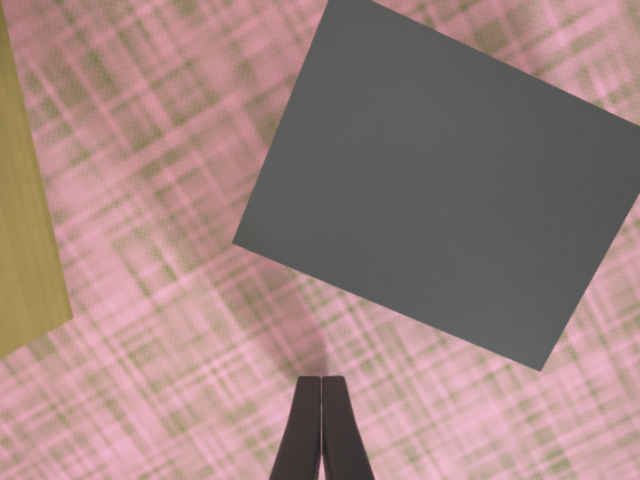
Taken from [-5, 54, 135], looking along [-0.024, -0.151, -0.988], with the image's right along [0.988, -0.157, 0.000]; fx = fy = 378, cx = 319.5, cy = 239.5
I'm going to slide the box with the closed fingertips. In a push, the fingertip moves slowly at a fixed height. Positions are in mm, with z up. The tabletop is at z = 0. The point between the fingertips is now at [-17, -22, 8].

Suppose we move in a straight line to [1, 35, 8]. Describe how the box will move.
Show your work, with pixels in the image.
The push goes from [321, 394] to [348, 234].
In the image, it goes mostly up.
The center of mass is at [426, 191]. Projected to the push's height, it's at [417, 190].
The push's line passes left of the center of mass.
Pushing up, left of the center of mass, turns it clockwise.
Answer: It slides, and turns clockwise by about 15° (seen from above).
